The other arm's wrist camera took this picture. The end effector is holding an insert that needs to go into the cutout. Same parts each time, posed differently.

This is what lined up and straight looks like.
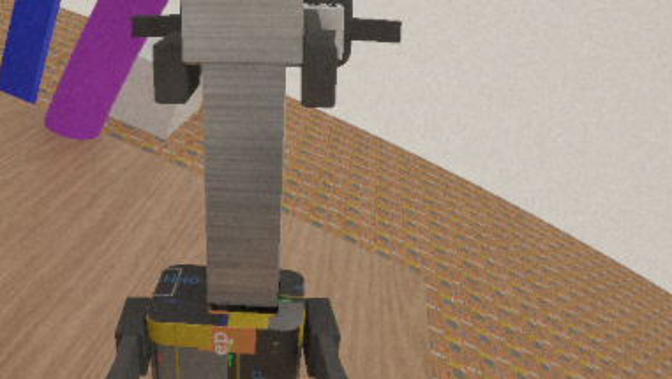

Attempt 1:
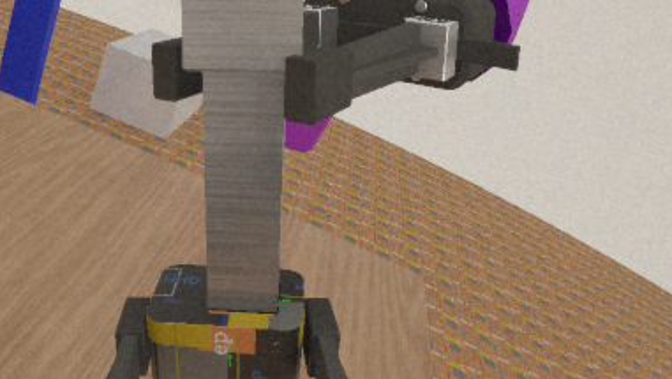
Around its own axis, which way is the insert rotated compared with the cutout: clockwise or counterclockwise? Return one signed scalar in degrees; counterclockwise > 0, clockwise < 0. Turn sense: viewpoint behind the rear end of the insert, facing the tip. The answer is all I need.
0

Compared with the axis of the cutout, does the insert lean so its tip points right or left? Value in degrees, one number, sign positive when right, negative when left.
0

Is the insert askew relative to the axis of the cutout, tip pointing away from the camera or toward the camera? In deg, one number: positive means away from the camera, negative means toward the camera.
0

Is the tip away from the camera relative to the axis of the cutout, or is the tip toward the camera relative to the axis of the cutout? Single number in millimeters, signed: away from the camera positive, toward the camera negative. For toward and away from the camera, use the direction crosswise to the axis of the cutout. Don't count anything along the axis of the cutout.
0.0

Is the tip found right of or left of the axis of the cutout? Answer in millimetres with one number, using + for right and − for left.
0.0

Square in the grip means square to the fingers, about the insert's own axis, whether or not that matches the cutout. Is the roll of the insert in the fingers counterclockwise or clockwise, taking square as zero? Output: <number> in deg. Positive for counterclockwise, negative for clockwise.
28

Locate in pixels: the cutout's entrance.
(245, 293)

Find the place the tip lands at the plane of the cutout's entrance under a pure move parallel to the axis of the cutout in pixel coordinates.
(245, 293)

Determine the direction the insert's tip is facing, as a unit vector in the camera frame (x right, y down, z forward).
[0.02, 0.89, 0.46]

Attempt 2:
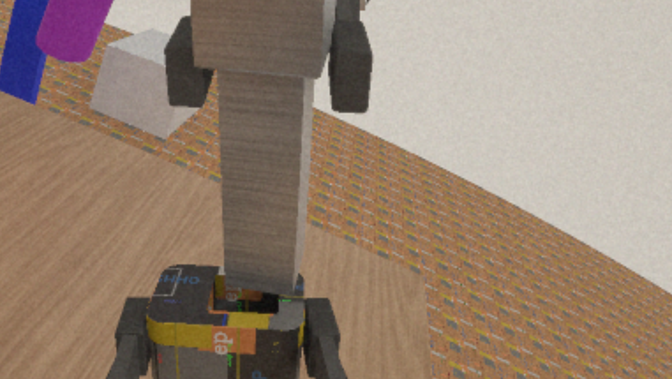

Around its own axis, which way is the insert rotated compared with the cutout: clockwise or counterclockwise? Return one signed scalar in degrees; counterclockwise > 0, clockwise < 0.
-9

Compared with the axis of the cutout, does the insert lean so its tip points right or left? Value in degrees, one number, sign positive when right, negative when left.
0

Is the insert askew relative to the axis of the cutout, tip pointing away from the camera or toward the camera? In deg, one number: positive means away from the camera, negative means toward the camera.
13

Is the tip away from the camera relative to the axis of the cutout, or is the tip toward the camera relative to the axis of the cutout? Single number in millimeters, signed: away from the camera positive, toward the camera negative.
3.5

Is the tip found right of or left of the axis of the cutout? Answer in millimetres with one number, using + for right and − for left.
6.3

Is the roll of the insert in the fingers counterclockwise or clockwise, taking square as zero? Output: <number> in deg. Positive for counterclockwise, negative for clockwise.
-9

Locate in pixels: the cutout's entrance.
(245, 293)

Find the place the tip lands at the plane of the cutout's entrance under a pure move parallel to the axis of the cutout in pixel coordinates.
(265, 288)

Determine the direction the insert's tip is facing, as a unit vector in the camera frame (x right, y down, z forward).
[0.04, 0.76, 0.64]

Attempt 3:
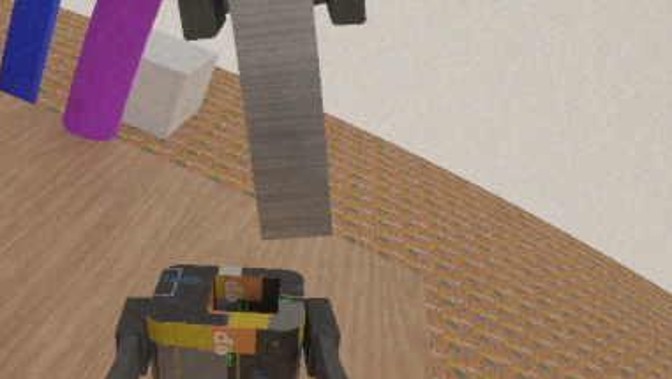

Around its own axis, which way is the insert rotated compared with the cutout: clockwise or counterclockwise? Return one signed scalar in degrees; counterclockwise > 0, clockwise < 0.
0

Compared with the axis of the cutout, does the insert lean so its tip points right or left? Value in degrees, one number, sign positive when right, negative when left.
7

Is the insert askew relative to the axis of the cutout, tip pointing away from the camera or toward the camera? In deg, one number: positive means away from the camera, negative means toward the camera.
3

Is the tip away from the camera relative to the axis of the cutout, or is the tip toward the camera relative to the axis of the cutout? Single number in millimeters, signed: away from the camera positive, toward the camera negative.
6.8

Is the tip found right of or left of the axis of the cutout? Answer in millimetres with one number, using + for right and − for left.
15.5

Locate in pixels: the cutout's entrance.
(245, 293)

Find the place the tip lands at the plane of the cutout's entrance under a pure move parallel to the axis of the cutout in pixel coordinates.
(293, 284)

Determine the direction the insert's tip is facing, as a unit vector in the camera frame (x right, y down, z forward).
[0.15, 0.86, 0.50]

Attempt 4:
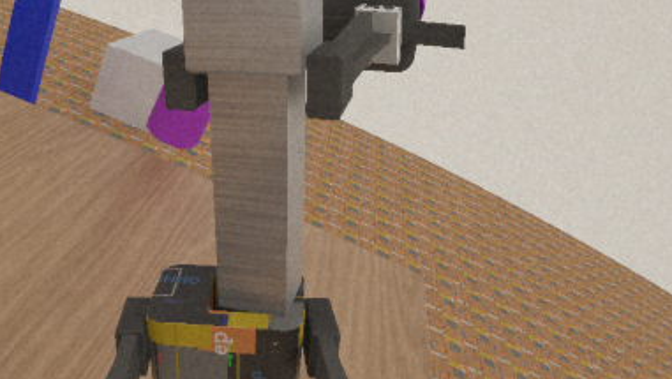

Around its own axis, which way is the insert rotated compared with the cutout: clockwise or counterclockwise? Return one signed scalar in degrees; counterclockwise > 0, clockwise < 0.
-13

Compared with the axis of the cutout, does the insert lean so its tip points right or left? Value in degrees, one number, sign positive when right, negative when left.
2

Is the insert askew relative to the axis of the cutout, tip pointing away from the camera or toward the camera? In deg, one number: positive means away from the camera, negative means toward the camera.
1

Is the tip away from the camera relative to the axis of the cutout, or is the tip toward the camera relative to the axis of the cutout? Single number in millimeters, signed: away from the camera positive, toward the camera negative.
-0.9

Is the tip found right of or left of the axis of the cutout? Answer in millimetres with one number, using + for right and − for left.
5.2

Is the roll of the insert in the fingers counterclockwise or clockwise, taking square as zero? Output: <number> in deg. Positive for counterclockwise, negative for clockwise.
0

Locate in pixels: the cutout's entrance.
(245, 293)

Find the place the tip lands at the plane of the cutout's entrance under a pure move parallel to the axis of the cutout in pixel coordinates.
(261, 295)

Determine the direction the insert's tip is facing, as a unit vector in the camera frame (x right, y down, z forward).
[0.05, 0.88, 0.48]

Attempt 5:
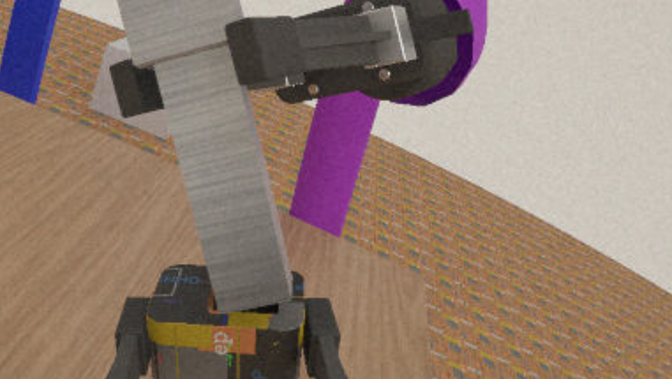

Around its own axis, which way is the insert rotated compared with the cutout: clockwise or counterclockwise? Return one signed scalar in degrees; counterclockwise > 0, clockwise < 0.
1

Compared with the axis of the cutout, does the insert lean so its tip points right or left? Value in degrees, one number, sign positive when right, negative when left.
14

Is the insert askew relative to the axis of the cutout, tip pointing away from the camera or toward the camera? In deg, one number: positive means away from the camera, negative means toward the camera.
-13

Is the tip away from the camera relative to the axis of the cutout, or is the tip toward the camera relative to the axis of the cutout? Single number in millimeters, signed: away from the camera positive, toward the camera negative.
-8.9

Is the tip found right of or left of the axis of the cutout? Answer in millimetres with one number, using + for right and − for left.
3.9

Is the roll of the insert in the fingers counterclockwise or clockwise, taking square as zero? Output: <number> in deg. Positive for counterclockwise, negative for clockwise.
27

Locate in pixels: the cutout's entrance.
(245, 293)

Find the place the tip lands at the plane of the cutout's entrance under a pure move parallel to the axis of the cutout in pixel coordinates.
(257, 309)

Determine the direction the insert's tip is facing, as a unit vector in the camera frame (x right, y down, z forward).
[0.25, 0.94, 0.22]

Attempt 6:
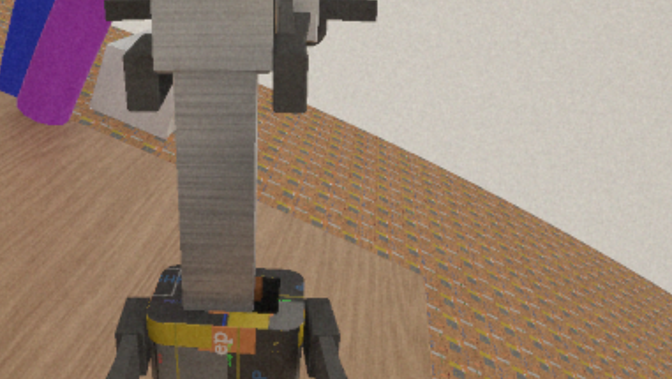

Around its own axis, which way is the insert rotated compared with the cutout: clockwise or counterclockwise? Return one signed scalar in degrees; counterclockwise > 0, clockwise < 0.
2

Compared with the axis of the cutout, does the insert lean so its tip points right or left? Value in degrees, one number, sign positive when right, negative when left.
0

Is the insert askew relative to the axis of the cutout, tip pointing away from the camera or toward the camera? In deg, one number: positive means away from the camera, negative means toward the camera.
0

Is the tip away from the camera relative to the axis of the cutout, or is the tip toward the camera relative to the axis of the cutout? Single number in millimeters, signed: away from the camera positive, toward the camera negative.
-0.3

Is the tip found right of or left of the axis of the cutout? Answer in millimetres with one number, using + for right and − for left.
-7.7

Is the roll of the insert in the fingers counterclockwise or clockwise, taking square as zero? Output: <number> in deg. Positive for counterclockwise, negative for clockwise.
0

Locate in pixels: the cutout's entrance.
(245, 293)

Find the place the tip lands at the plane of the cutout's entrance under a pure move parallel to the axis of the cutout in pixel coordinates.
(220, 293)

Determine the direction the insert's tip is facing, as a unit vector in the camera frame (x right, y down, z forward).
[0.02, 0.89, 0.46]

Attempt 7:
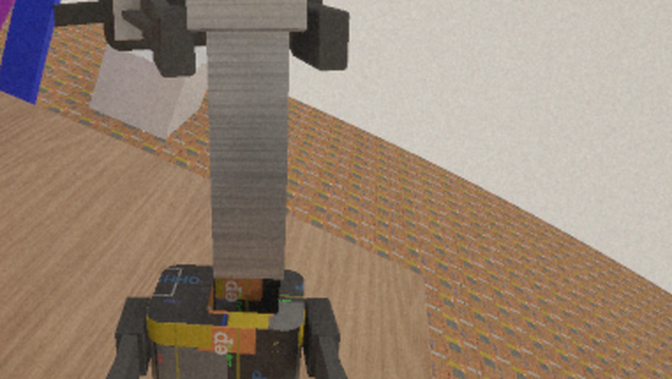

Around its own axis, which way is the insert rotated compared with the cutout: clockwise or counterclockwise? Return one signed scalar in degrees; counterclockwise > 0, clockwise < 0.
2

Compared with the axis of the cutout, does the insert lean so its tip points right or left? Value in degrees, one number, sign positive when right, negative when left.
1

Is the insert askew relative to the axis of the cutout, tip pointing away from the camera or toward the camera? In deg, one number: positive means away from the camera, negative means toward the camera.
0

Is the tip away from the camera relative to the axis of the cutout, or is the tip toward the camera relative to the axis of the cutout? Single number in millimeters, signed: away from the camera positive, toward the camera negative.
2.1

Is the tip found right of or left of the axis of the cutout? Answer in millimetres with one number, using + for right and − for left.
1.3

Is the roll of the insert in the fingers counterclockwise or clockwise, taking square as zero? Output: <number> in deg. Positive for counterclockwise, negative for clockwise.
-16

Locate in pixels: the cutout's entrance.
(245, 293)

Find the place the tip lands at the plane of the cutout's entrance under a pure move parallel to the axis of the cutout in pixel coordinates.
(249, 290)

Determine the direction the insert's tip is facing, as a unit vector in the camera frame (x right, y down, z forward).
[0.03, 0.89, 0.46]
